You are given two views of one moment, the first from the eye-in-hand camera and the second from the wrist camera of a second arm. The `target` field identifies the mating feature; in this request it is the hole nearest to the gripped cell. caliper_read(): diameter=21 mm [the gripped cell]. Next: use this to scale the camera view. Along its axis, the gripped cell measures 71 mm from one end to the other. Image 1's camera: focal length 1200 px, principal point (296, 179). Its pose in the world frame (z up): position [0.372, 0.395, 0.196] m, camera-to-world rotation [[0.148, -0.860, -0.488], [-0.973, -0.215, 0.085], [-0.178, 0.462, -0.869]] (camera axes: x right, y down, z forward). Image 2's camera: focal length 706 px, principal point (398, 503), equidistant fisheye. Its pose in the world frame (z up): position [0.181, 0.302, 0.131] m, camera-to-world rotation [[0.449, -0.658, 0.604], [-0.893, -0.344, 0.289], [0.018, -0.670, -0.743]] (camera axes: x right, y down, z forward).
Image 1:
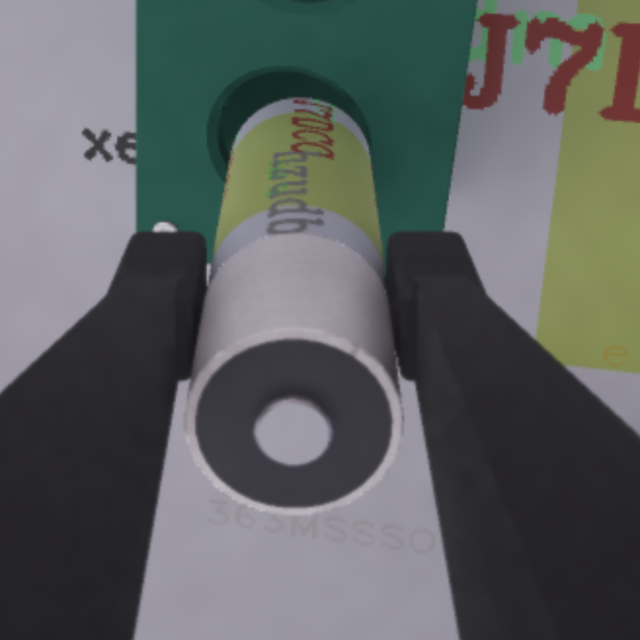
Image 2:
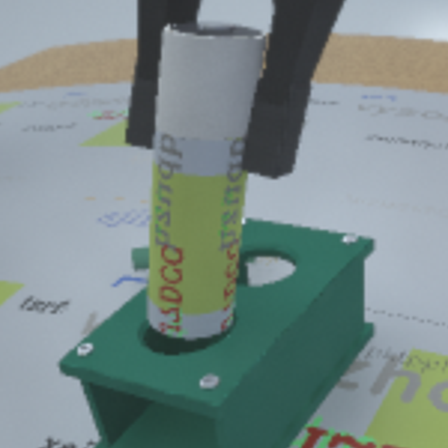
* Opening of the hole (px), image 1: (288, 144)
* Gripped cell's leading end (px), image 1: (300, 163)
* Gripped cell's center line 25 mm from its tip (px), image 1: (298, 232)
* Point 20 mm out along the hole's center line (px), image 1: (261, 207)
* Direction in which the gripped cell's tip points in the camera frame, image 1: [0.01, -0.37, 0.93]
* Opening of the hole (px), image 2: (186, 325)
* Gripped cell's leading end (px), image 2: (190, 316)
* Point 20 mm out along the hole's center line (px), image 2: (173, 255)
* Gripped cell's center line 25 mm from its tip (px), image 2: (195, 223)
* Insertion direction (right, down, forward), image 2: [-0.02, 0.67, 0.74]
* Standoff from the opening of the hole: 4 mm
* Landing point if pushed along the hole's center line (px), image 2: (192, 329)
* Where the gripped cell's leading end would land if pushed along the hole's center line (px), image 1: (304, 152)
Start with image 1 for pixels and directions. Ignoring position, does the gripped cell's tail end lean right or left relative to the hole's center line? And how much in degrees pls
Right, 7°
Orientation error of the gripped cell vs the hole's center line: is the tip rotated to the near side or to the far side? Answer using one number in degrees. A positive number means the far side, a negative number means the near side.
+9
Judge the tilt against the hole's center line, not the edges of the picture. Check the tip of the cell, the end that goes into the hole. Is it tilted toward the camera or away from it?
Away from it
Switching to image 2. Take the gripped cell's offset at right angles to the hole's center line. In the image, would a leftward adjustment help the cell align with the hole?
Yes
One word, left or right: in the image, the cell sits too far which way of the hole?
right
